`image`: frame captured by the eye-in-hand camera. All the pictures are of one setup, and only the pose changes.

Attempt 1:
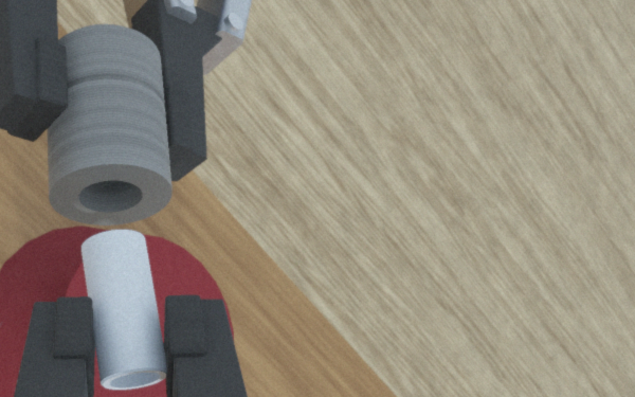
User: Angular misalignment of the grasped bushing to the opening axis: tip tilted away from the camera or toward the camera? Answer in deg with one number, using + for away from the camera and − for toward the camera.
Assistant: -1
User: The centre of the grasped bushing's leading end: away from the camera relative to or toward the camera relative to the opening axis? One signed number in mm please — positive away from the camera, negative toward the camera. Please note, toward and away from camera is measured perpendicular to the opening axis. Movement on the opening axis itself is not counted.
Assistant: 0
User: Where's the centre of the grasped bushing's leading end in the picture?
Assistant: x=113, y=244
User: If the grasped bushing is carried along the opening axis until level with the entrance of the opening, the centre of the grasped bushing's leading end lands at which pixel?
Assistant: x=110, y=196

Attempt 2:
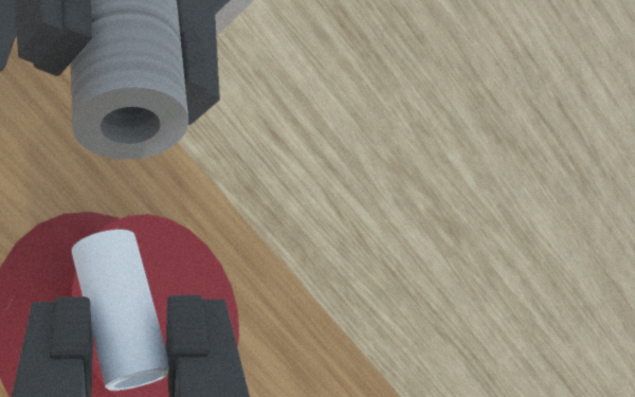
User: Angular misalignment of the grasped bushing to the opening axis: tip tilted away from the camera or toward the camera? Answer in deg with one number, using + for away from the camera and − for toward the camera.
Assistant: -8
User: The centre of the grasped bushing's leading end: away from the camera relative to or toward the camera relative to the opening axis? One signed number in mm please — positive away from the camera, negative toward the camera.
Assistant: -3
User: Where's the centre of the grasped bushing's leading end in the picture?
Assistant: x=103, y=244
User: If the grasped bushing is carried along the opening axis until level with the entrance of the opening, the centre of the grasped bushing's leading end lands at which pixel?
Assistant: x=98, y=119

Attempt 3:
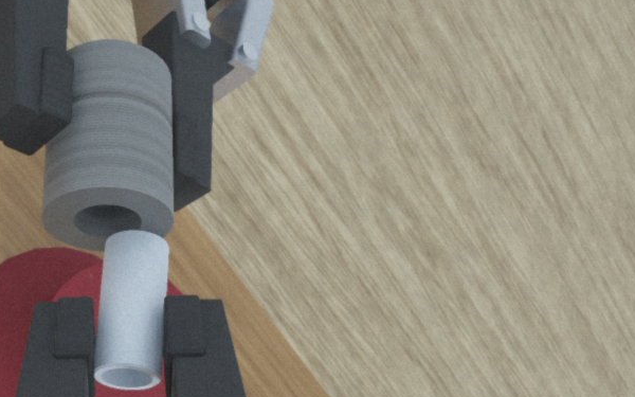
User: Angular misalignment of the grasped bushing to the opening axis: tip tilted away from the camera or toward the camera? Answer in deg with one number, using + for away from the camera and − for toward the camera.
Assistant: 4
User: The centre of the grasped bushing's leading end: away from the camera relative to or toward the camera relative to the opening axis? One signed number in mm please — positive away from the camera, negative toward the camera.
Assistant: 9
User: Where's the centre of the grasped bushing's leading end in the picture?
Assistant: x=137, y=247
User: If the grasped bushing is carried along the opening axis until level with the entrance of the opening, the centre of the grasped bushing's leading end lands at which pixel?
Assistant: x=137, y=244
